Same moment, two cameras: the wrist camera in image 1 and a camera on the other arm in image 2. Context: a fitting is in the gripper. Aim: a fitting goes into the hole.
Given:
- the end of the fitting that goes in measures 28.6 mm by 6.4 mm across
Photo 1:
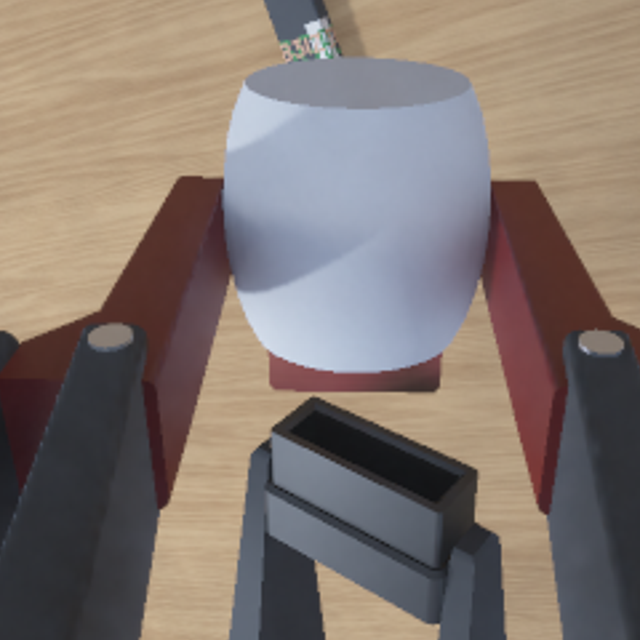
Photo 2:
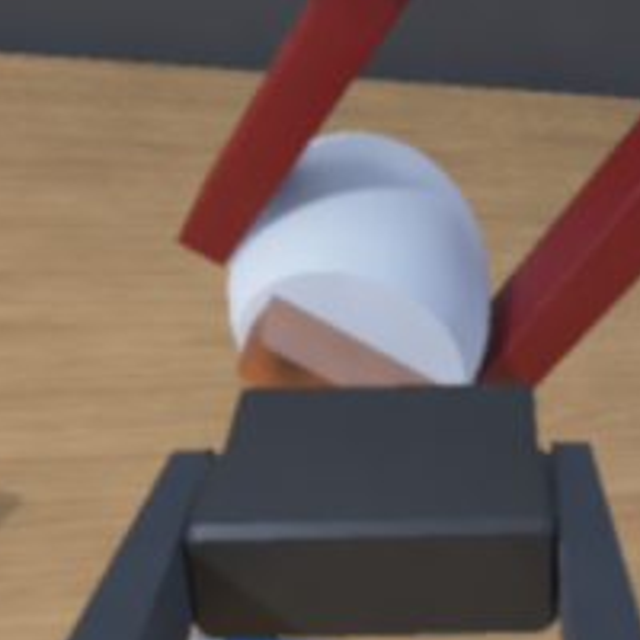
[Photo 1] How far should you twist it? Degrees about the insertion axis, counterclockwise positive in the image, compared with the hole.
-35
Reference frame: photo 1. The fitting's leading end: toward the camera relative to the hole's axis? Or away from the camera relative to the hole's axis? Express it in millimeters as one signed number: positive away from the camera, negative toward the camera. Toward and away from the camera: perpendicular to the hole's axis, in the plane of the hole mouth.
7
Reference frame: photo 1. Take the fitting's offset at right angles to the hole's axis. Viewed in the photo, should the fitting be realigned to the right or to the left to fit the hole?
Right
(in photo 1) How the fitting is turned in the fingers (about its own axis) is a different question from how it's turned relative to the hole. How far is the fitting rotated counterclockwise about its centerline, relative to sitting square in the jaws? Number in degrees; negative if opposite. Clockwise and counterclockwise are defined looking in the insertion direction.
0
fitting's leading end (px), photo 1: x=354, y=381
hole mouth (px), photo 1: x=371, y=449
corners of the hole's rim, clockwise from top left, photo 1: x=287, y=428, x=315, y=406, x=460, y=472, x=435, y=499
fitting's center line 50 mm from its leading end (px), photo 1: x=357, y=99
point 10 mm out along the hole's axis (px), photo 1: x=372, y=401
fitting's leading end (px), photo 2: x=344, y=409
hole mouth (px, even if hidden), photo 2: x=389, y=427
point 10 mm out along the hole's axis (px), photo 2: x=394, y=375
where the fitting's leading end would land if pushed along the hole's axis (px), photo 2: x=336, y=457
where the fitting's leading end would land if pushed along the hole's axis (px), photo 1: x=354, y=422
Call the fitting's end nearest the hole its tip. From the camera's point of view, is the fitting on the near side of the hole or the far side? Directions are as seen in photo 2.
The far side.
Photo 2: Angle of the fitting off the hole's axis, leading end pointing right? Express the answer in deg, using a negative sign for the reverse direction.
0
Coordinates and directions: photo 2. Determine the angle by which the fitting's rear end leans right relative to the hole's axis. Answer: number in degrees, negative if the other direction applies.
0
